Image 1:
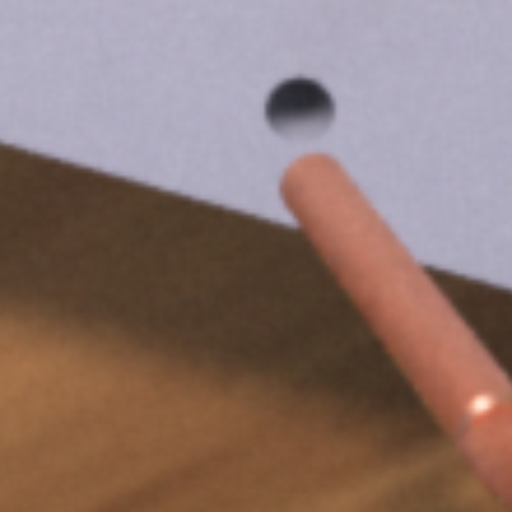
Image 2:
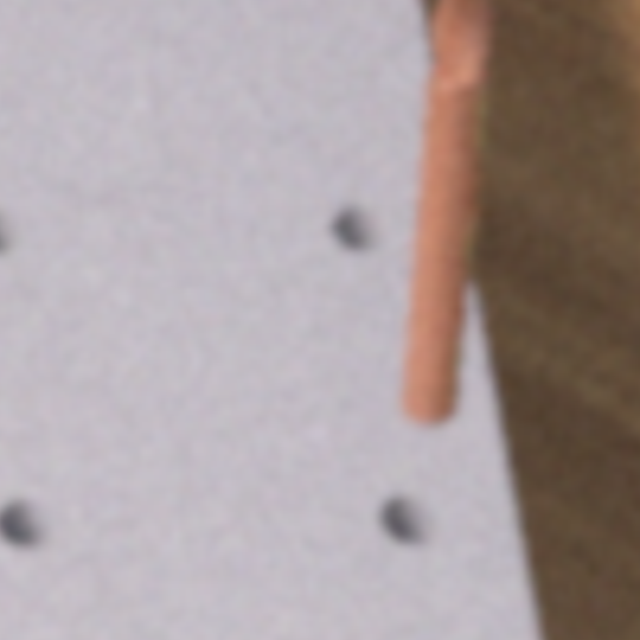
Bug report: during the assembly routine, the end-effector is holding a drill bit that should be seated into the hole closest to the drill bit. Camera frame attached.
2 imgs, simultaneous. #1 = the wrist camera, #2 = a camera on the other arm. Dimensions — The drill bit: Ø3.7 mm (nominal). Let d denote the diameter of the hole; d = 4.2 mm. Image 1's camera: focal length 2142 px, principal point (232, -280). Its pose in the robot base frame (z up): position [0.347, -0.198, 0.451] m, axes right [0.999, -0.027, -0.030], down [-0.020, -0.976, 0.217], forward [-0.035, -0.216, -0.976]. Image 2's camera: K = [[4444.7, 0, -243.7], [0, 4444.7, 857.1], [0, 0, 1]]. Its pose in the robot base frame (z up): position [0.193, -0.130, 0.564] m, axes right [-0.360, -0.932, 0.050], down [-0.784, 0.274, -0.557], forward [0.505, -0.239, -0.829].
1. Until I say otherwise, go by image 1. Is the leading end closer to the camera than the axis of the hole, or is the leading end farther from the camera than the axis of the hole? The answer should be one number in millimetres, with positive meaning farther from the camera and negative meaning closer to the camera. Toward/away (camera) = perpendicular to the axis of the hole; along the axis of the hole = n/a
-0.4

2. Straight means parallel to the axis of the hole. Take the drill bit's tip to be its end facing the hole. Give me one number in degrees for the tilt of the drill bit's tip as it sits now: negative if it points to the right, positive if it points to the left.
+19°

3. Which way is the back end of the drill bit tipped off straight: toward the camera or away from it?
The back end is tipped away from the camera.

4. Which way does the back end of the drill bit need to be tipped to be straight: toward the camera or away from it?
The back end needs to be tipped toward the camera.
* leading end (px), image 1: (310, 180)
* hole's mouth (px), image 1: (300, 110)
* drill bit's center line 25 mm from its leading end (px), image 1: (501, 438)
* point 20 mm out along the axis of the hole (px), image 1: (300, 266)
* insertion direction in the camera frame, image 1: [0.03, -0.22, 0.98]
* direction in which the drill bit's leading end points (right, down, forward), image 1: [-0.30, -0.26, 0.92]
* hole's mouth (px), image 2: (409, 519)
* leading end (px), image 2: (428, 413)
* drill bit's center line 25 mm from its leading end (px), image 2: (458, 65)
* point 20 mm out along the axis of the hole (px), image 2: (463, 324)
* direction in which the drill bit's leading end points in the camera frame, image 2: [0.02, 0.80, 0.60]
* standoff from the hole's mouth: 10.7 mm
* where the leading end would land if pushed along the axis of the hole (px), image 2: (400, 515)
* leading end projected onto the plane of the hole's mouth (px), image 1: (309, 104)

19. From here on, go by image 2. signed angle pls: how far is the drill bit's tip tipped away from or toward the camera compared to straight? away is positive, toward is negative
-17°

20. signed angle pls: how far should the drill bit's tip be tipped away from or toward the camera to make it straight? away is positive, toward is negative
+17°
